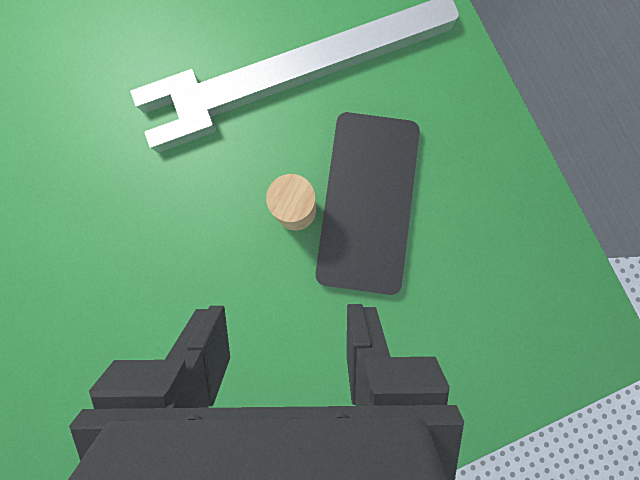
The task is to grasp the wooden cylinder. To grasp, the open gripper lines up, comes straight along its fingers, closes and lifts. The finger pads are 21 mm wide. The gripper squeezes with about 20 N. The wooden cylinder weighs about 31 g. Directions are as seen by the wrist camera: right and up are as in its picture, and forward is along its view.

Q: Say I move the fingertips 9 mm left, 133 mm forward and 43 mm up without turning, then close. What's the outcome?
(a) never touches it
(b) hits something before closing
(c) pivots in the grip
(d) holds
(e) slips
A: e

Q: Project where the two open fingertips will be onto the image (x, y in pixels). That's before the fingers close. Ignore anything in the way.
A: [260, 228] and [320, 228]

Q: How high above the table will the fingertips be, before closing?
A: 44 mm
